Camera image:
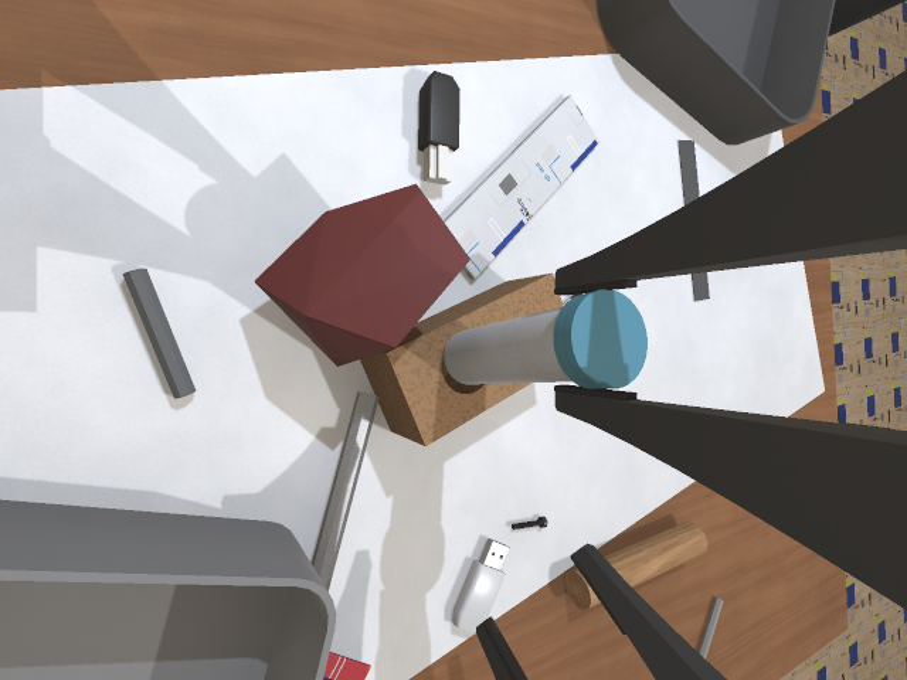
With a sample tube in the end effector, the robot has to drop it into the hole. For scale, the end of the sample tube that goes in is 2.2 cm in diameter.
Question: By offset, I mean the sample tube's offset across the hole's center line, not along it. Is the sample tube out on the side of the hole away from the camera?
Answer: No
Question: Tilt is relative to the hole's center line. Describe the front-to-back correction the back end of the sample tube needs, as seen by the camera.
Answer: Leaning away from the camera
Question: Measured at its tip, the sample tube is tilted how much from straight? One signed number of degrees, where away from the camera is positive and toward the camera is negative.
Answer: +3°
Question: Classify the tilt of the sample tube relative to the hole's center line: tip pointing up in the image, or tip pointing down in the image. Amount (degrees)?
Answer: 5° down
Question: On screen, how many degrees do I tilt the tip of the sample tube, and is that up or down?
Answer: 5°, up
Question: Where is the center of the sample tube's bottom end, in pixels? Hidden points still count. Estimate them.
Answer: (467, 357)
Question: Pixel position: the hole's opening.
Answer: (466, 365)
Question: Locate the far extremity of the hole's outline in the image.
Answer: (490, 367)
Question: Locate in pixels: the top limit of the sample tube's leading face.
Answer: (468, 333)
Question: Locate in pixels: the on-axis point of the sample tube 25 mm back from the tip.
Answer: (500, 353)
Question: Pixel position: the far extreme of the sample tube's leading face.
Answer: (488, 359)
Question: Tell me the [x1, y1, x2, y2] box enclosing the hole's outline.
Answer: [441, 337, 490, 394]
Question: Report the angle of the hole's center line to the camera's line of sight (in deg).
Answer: 30
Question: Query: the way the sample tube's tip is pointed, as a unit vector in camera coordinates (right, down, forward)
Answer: [-0.44, 0.09, 0.89]
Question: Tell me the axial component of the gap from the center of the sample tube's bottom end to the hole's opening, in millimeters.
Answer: 2
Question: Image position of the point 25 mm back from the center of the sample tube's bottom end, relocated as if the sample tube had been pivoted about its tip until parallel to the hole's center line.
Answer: (502, 359)
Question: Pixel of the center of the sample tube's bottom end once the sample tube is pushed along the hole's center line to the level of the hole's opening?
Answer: (464, 357)
